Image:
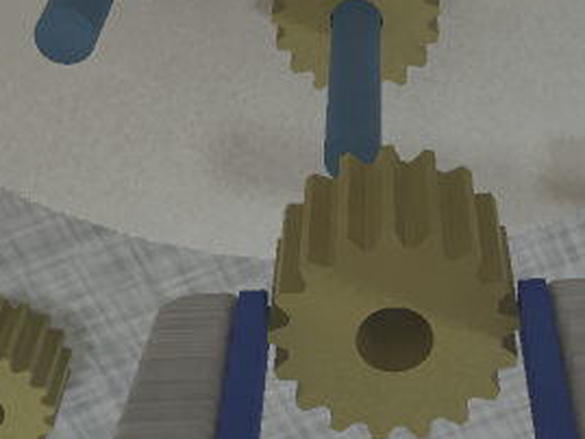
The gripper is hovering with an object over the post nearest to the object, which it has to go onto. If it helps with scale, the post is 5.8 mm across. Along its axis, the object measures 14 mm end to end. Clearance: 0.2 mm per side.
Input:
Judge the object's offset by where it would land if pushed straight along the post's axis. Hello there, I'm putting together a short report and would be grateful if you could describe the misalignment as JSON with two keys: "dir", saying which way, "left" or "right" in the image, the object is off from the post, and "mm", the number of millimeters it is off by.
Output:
{"dir": "right", "mm": 3.7}
